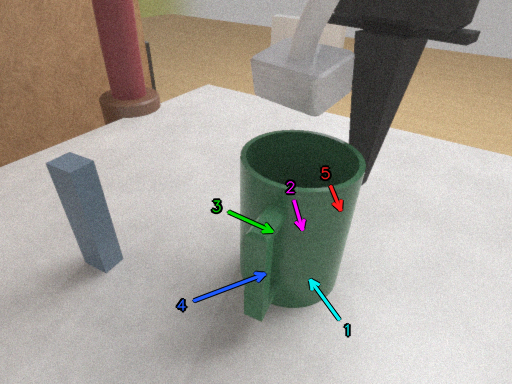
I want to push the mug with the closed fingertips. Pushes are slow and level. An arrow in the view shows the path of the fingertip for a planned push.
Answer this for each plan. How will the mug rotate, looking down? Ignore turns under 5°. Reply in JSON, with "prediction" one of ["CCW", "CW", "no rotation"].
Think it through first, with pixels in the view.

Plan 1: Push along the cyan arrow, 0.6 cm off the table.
Center of mass: (290, 230)
Path: (338, 319) to (310, 280)
Looking along the push, its line passes 1.0 cm right of the center of mass.
Pushing on the right turns it counterclockwise.
Answer: {"prediction": "CCW"}
